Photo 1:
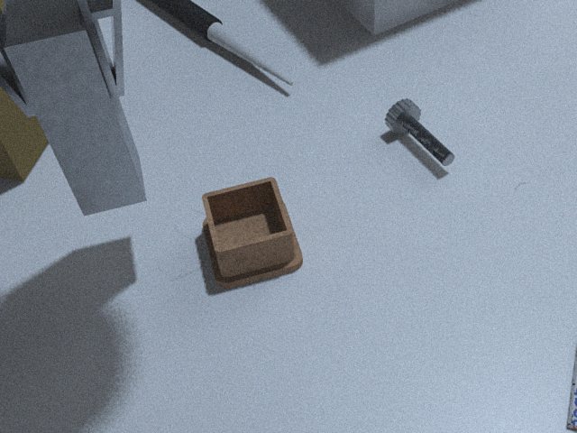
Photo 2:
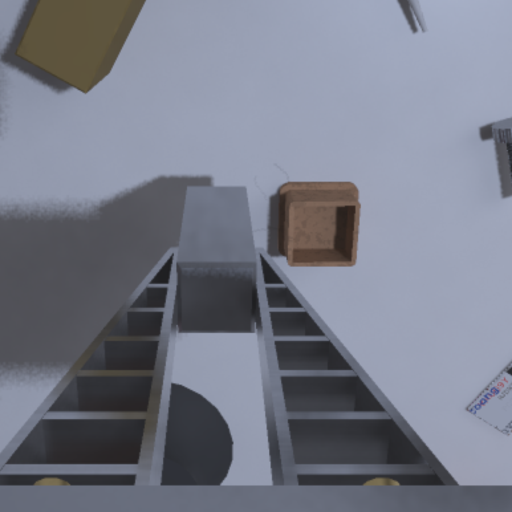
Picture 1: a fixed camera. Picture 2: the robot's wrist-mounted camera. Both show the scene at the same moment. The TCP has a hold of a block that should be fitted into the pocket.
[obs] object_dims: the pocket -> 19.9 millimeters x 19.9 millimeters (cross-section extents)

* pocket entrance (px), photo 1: [246, 213]
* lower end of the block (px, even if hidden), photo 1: [113, 187]
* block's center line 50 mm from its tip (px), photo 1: [56, 47]
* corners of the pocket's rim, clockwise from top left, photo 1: [207, 196], [270, 181], [287, 230], [219, 247]
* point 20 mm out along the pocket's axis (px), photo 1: [237, 167]
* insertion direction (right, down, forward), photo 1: [0.08, 0.62, 0.78]
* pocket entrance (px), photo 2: [323, 234]
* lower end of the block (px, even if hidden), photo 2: [216, 213]
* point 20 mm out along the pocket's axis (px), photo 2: [333, 258]
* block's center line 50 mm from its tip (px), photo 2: [216, 281]
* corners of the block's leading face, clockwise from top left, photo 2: [190, 188], [242, 188], [241, 237], [191, 237]
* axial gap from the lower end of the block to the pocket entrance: 11.6 mm
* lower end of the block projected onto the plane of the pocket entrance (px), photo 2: [216, 201]
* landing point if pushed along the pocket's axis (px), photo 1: [123, 213]
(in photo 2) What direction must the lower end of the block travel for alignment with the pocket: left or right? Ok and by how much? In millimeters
right, 31.6 mm
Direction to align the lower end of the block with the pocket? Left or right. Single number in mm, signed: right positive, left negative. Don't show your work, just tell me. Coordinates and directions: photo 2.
31.6
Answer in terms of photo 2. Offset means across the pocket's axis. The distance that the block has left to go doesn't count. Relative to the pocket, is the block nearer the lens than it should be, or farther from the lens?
Nearer
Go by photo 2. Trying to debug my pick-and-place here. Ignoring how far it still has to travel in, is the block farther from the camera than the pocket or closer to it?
Closer
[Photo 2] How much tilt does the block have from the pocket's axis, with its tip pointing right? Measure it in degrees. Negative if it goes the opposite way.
0.0
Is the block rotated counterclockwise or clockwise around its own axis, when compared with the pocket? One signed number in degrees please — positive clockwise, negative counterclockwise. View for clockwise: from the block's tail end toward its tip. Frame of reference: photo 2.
0.3
